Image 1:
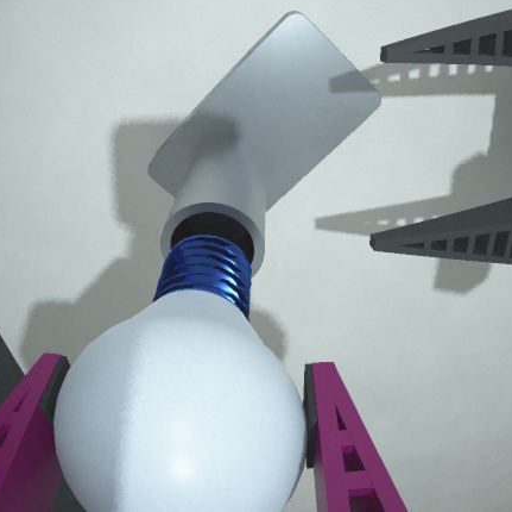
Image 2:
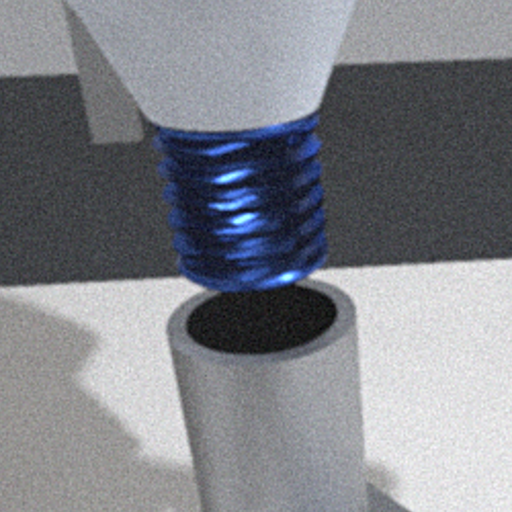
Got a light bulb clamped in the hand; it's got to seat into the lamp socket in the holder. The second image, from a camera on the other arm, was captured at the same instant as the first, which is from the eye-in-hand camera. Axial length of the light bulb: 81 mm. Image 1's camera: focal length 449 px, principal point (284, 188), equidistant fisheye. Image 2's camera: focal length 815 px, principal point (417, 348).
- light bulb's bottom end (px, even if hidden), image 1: (208, 270)
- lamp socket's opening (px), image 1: (212, 249)
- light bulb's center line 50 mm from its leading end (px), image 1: (184, 408)
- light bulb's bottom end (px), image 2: (254, 261)
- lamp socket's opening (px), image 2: (262, 316)
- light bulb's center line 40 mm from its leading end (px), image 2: (221, 8)
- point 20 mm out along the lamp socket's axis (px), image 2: (248, 208)
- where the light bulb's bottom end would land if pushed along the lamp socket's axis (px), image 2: (261, 316)
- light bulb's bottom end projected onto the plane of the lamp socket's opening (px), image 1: (212, 250)
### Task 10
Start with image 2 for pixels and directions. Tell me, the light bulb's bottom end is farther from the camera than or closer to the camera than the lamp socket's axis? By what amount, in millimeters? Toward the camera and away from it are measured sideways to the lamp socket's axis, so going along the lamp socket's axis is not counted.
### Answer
farther, 0.1 mm
